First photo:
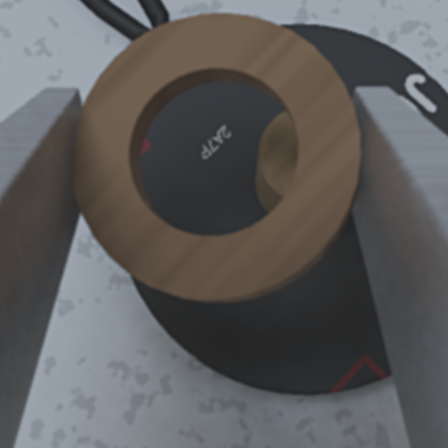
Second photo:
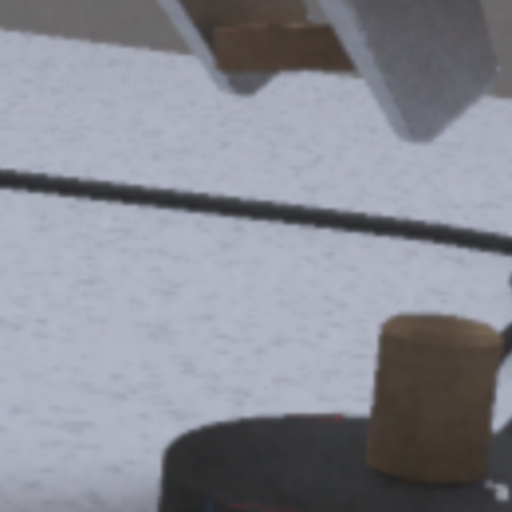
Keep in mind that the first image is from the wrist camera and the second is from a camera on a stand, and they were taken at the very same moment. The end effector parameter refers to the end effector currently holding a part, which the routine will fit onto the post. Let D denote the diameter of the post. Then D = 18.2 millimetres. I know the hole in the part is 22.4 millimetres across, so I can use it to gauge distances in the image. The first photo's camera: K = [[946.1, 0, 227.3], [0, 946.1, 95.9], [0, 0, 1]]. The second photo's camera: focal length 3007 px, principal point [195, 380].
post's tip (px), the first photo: [310, 152]
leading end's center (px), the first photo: [220, 160]
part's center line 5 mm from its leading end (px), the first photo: [214, 152]
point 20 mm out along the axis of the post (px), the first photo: [321, 118]
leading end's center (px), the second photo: [345, 67]
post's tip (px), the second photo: [442, 324]
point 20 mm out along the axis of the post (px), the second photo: [458, 190]
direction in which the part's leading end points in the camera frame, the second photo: [0.03, 0.99, 0.13]
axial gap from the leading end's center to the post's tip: 36 mm
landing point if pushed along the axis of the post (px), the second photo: [319, 304]
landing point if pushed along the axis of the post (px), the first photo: [221, 213]
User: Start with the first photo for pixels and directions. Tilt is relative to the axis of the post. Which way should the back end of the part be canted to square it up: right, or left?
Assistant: It should be canted right.
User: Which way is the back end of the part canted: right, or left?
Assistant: It's canted left.
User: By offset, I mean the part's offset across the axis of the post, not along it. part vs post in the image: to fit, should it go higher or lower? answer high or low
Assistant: high
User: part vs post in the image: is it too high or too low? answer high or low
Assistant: low
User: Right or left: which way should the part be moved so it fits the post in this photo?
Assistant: right
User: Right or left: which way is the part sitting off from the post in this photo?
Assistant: left
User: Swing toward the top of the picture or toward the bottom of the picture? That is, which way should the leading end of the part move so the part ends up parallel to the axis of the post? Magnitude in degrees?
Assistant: down, 3°
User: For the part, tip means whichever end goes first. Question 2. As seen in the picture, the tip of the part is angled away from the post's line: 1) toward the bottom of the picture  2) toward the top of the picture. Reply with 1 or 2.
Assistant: 2
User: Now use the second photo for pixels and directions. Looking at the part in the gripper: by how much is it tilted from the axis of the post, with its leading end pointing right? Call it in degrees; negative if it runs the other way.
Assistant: 8
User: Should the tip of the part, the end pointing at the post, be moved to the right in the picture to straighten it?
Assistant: No
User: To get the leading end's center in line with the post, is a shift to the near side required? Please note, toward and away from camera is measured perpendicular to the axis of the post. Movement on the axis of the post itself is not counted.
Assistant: yes
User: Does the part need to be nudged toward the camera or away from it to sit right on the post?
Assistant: Toward it
